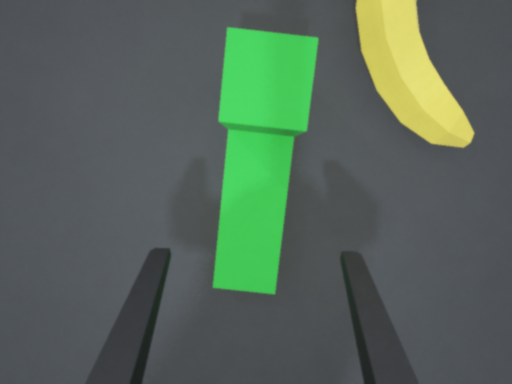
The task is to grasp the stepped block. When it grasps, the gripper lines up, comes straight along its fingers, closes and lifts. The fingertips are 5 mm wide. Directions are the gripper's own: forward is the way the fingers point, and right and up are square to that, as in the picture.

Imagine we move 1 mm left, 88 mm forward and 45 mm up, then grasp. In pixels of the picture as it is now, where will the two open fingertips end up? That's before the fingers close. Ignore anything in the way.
(189, 50) and (322, 52)

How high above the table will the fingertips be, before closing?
35 mm

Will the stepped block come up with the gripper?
Yes.
